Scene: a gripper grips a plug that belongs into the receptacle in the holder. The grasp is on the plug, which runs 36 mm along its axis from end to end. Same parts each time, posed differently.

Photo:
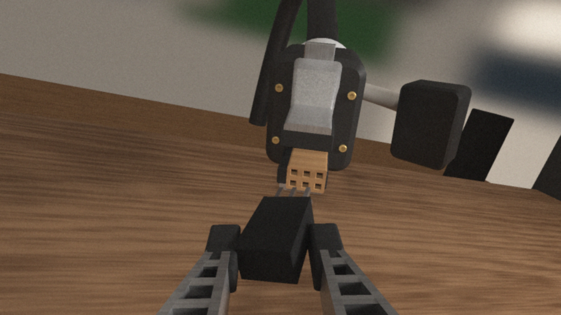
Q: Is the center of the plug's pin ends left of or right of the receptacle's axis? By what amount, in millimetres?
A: left, 3 mm
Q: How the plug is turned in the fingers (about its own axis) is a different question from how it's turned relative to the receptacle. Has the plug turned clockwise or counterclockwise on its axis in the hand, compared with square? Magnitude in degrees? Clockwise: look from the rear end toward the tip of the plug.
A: counterclockwise, 11°
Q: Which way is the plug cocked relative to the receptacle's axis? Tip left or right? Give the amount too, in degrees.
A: right, 7°
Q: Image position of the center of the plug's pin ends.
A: [295, 195]
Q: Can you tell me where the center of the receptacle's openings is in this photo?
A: [305, 179]

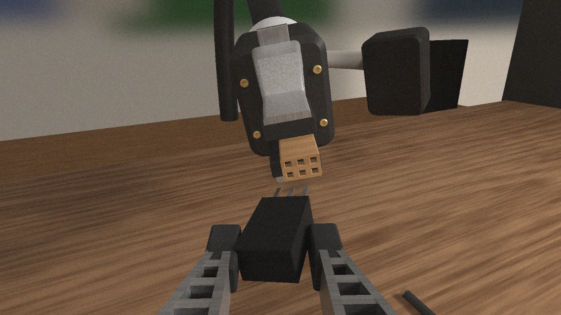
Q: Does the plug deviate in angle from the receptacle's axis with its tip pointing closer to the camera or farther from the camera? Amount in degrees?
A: farther, 7°
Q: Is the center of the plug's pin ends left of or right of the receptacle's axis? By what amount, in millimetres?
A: left, 4 mm
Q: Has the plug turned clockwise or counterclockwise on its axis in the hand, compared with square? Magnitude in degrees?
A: counterclockwise, 12°
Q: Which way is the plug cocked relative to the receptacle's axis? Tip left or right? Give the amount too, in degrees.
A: right, 16°
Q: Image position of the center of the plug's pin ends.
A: [294, 194]
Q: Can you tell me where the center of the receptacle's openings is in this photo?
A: [301, 167]

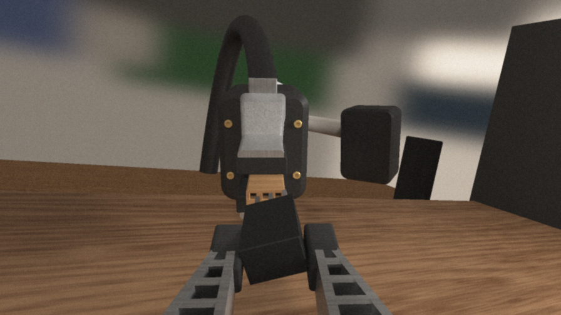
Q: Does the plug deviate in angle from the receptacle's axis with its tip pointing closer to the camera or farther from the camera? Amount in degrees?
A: 0°
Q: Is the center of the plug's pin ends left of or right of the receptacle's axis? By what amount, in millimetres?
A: right, 3 mm
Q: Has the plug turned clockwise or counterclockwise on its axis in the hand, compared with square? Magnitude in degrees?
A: counterclockwise, 15°
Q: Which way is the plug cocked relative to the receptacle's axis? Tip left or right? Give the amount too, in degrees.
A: 0°
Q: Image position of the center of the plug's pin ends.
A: [272, 200]
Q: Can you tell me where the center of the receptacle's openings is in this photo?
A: [265, 202]

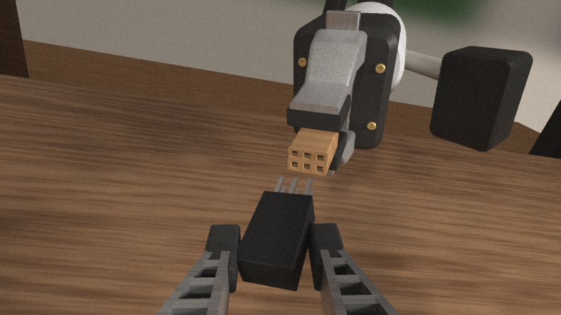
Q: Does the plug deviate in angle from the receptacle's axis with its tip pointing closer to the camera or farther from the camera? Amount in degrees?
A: closer, 5°
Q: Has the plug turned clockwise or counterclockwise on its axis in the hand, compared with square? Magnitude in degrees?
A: counterclockwise, 10°
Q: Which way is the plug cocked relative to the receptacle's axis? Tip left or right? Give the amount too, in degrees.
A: left, 6°
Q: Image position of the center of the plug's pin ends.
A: [297, 184]
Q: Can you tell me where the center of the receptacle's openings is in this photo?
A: [306, 161]

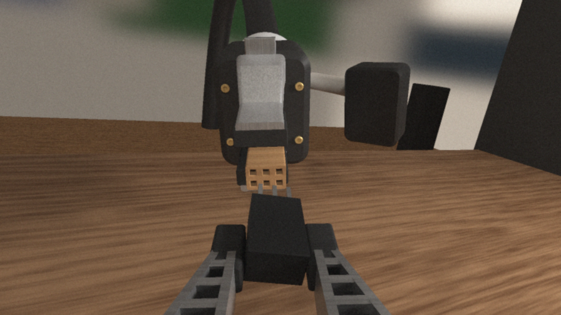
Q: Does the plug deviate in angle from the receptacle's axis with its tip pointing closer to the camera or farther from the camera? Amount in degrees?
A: 0°
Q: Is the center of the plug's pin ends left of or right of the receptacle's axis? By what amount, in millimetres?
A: right, 3 mm
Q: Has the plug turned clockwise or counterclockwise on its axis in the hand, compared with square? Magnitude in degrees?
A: clockwise, 9°
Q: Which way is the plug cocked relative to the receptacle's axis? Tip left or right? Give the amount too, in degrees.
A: left, 1°
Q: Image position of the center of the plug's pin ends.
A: [273, 192]
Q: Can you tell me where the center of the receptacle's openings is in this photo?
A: [266, 178]

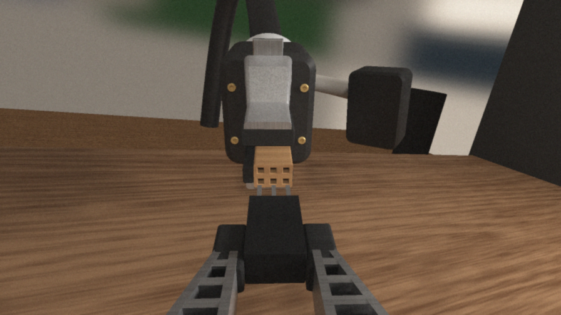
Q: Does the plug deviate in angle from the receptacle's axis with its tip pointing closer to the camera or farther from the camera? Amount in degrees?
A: 0°
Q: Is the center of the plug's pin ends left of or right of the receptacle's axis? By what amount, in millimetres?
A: 0 mm
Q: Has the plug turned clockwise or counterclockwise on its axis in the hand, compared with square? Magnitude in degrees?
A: 0°
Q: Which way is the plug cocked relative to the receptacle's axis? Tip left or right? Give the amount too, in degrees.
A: 0°
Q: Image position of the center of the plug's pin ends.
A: [273, 192]
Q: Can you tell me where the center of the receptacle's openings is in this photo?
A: [273, 176]

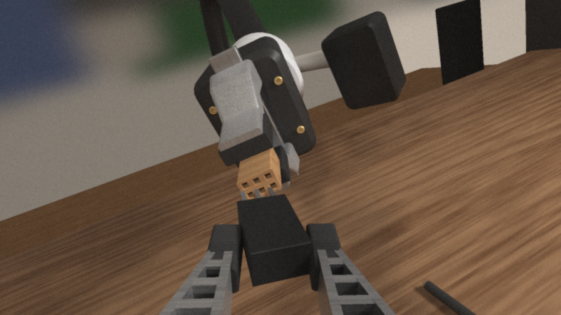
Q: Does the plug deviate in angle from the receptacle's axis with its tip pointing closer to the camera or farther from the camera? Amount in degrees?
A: farther, 6°
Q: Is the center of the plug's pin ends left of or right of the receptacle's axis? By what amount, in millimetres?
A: left, 1 mm
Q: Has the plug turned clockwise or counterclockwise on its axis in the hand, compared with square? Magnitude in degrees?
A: counterclockwise, 2°
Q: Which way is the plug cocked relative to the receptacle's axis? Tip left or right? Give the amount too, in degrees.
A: left, 12°
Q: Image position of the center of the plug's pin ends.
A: [256, 197]
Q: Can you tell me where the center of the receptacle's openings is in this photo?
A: [259, 186]

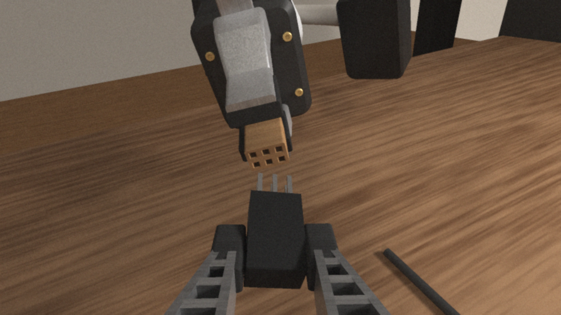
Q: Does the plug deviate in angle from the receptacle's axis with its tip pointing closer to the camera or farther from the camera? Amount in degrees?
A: closer, 3°
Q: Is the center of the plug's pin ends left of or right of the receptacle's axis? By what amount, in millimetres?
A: right, 2 mm
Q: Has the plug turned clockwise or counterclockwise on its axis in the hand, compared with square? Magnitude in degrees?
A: clockwise, 7°
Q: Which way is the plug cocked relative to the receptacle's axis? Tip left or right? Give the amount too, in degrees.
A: right, 4°
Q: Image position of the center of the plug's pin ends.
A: [273, 180]
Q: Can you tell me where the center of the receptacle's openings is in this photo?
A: [267, 157]
